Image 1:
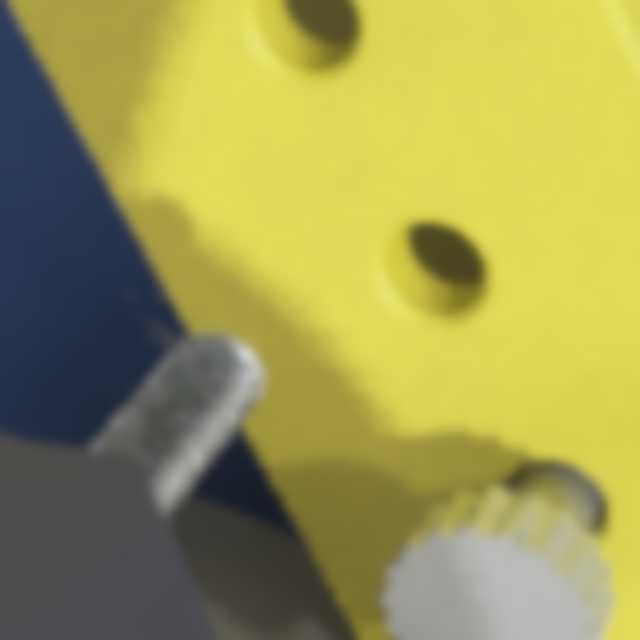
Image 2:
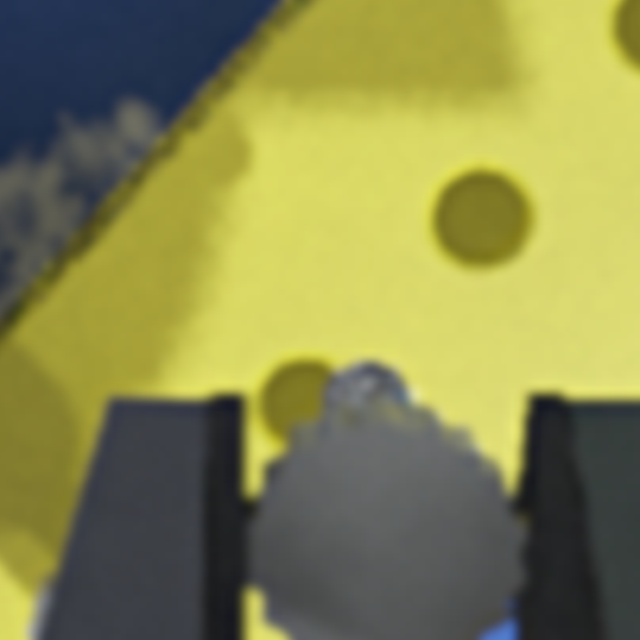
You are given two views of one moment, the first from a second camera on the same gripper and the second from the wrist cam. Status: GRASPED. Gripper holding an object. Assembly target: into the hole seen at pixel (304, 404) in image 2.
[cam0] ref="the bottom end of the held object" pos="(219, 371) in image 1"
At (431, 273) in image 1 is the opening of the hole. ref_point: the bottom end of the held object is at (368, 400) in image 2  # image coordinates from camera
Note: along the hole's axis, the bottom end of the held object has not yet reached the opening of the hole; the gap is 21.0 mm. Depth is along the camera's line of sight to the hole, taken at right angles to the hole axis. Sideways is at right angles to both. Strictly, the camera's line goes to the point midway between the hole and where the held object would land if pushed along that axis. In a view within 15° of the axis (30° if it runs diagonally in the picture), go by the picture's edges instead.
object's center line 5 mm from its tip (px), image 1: (178, 422)
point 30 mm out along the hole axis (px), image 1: (220, 556)
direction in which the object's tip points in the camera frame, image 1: [0.52, -0.55, 0.65]
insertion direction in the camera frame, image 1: [0.52, -0.53, 0.67]
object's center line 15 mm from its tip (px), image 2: (375, 470)
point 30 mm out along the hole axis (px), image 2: (317, 538)
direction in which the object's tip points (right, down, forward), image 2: [0.02, -0.22, 0.97]
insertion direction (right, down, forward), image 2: [0.00, -0.22, 0.97]
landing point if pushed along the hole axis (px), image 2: (352, 325)
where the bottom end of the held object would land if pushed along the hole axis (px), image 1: (367, 192)
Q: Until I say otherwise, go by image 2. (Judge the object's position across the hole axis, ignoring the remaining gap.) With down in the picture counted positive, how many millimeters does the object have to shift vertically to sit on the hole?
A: 5.2 mm
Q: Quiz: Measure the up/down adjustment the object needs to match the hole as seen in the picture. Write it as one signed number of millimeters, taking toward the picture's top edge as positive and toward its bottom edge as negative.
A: -5.2 mm
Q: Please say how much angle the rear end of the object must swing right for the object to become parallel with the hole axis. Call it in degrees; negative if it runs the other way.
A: 1
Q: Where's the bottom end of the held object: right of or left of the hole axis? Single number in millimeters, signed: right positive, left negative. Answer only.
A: 3.0
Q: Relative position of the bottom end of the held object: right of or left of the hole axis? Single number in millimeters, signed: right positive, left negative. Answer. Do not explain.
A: 3.0
